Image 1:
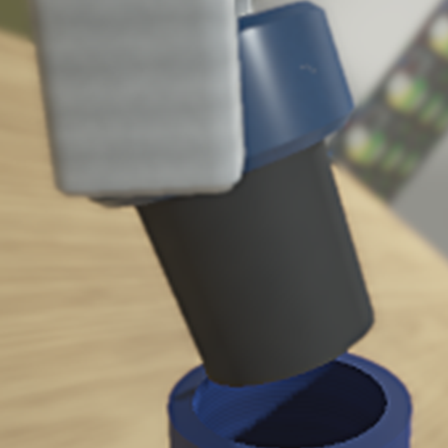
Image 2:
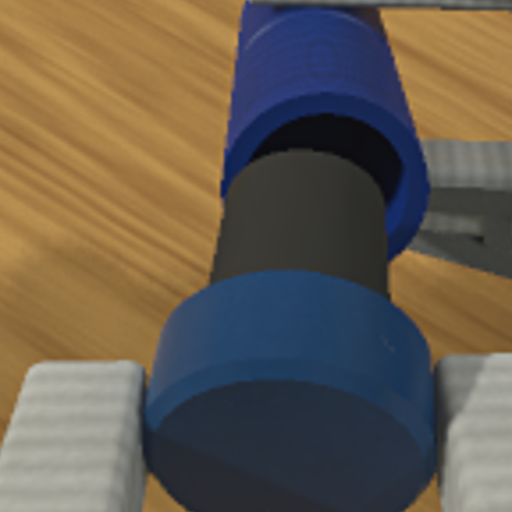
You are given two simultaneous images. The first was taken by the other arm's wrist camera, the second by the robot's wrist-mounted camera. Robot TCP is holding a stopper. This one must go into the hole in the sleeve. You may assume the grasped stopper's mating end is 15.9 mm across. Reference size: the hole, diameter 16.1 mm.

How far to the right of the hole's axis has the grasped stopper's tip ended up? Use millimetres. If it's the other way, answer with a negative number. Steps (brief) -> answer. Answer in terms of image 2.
Tip at [305, 209], hole at [325, 190]
Gap along the axis ≈ 4.1 mm
Pushed straight in, it lands at [304, 189]
Its miss has a component of 21.0 px left
Scale that way ≈ 10.26 px/mm
Offset = 21.0 / 10.26 = 2.0 mm
So: -2.0
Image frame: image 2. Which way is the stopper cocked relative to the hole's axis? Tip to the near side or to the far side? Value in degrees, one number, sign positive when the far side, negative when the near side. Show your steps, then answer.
If it were straight, the stopper would be seen about 27° from end-on
It's seen about 46° from end-on
Its rear end leans 46 - 27 = 19° to the far side, so its tip points to the near side
So: -19
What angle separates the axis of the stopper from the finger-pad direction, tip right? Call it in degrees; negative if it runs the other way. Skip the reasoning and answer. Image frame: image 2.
+5
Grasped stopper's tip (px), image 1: [290, 341]
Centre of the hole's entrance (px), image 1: [289, 396]
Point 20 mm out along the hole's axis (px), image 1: [289, 160]
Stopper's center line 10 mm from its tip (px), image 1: [250, 232]
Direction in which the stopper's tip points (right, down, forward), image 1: [0.32, 0.91, 0.25]
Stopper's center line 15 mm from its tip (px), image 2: [295, 345]
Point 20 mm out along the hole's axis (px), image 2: [335, 304]
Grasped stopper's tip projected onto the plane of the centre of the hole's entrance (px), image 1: [290, 385]
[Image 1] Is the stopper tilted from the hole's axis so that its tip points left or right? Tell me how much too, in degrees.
Right, 19 degrees
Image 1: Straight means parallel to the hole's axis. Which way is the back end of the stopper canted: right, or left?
It's canted left.
